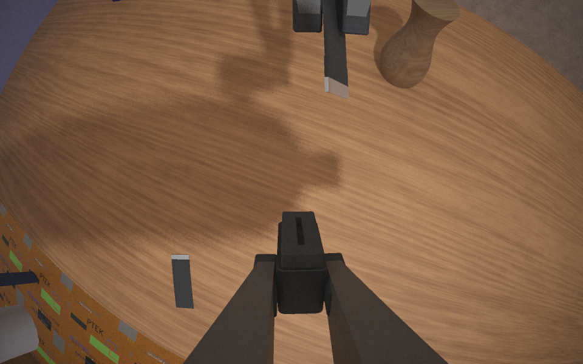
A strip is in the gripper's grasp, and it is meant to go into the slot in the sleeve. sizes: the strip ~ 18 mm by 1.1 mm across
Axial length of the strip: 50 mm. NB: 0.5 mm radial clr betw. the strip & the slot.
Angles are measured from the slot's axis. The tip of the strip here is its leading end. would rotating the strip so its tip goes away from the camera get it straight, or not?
yes
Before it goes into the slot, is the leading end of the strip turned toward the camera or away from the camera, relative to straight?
toward
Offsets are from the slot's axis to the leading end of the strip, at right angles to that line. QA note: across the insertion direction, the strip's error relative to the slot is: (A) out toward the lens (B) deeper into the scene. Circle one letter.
B
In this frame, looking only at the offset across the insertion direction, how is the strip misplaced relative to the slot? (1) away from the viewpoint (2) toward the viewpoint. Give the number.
1
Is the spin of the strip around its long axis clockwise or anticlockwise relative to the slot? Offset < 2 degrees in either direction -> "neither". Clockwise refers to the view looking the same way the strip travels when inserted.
Clockwise
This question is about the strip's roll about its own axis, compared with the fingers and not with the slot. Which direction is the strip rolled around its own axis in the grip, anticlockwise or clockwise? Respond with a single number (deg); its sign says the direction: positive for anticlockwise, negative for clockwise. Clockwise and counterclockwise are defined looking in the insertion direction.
-30
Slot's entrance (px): (299,229)
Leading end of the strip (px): (337,95)
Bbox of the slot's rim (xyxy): [295, 216, 305, 244]
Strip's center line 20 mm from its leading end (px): (335,32)
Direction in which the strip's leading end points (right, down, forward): [0.02, 0.98, 0.19]
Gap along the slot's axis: 43 mm
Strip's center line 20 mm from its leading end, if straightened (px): (338,29)
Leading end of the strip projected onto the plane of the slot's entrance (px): (331,229)
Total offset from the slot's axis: 10 mm
